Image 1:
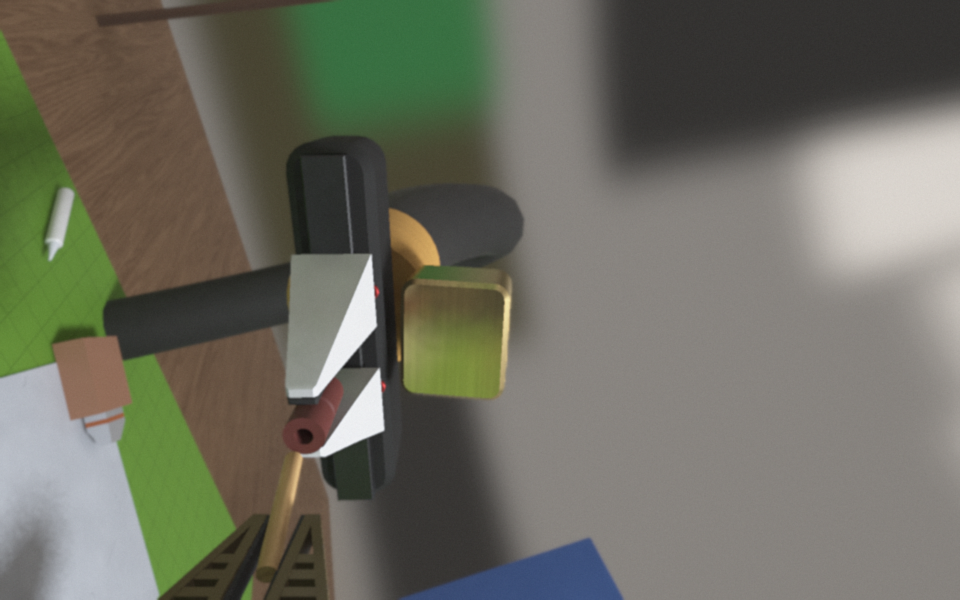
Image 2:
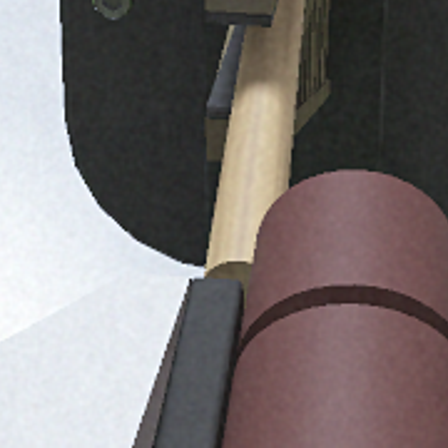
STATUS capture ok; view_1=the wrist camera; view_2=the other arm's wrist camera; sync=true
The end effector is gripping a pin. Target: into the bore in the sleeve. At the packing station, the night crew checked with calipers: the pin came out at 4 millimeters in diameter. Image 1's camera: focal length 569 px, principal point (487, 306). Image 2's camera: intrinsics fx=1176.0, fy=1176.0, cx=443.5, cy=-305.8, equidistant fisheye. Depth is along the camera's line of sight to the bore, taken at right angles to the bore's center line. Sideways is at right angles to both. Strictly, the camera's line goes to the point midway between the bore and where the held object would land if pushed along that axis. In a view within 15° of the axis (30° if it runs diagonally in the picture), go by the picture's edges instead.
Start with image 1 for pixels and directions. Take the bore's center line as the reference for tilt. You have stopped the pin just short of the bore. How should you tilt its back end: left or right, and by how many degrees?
Left, 7°
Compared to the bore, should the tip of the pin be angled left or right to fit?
Right.
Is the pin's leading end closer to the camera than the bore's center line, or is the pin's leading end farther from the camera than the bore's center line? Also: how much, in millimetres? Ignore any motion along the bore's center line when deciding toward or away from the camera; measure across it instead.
6.5 mm farther
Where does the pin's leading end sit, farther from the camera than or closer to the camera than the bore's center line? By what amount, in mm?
6.5 mm farther
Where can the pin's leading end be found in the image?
(293, 458)
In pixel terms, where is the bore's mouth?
(303, 436)
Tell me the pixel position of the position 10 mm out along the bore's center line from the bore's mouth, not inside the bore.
(292, 461)
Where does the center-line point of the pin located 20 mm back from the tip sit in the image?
(280, 516)
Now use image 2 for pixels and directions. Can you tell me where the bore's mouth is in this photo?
(355, 253)
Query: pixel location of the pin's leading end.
(241, 288)
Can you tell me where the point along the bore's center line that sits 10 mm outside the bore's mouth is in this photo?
(358, 158)
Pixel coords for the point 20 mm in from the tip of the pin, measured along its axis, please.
(266, 83)
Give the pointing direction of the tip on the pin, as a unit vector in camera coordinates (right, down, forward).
[0.06, 0.25, -0.97]
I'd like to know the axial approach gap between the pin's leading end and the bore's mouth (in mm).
0.4
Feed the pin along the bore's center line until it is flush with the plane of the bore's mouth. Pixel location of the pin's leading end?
(240, 293)
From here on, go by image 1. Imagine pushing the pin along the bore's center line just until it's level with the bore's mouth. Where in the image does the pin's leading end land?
(294, 457)
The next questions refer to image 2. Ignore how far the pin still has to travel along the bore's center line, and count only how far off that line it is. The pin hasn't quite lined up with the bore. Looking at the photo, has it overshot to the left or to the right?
It has overshot to the left.
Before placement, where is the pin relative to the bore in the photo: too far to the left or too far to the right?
It's too far to the left.
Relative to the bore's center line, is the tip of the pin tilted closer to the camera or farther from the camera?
Farther
